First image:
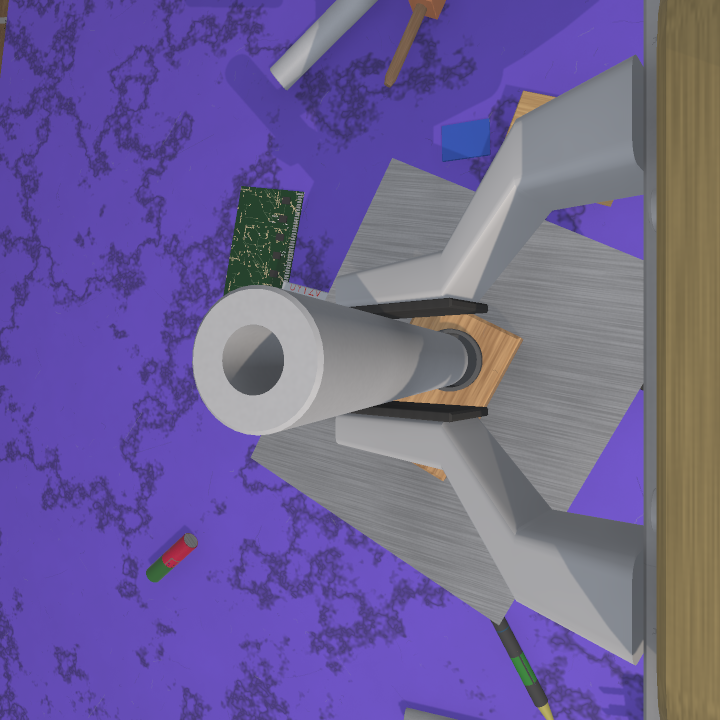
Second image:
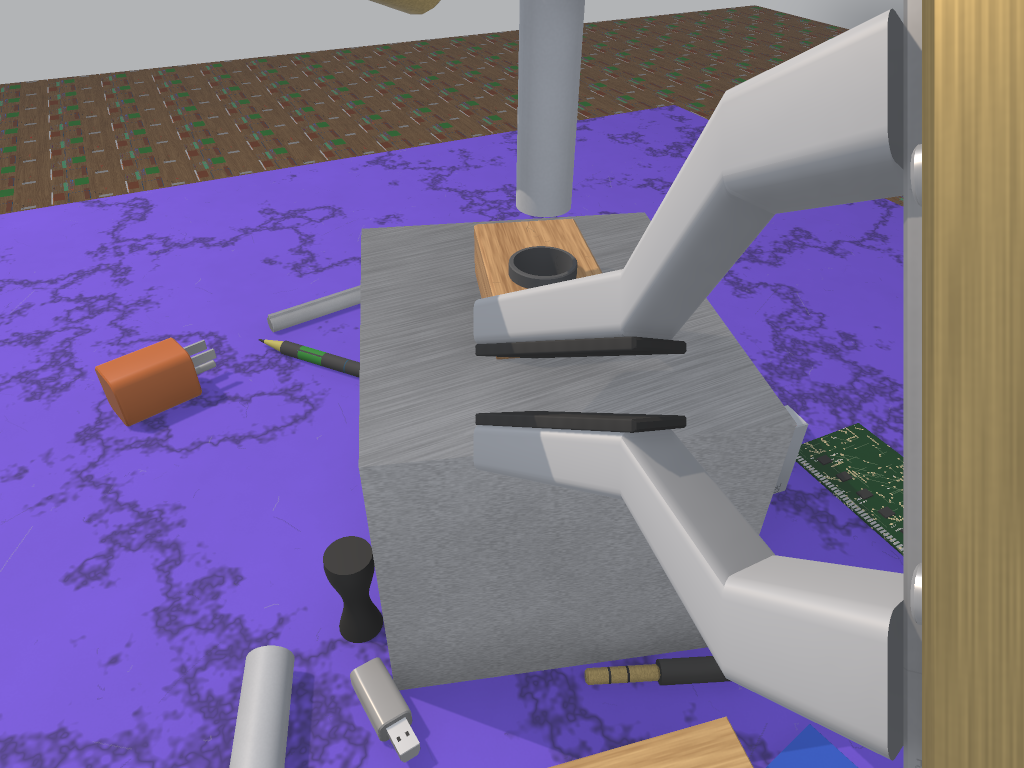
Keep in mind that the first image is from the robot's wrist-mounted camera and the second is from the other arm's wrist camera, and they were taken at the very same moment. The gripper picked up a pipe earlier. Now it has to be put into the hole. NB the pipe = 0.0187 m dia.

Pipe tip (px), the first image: [441, 360]
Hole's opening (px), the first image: [448, 360]
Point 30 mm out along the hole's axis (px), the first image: [433, 360]
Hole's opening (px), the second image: [543, 261]
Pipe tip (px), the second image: [543, 205]
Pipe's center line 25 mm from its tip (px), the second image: [546, 131]
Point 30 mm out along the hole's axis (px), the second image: [546, 180]
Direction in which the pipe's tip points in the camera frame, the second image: [-0.01, 0.79, 0.61]
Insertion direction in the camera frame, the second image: [-0.01, 0.79, 0.61]
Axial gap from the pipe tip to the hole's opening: 21.5 mm
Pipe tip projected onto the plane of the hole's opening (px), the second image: [541, 262]
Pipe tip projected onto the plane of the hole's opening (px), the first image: [451, 360]
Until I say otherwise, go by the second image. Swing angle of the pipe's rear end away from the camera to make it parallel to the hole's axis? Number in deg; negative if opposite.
0.0
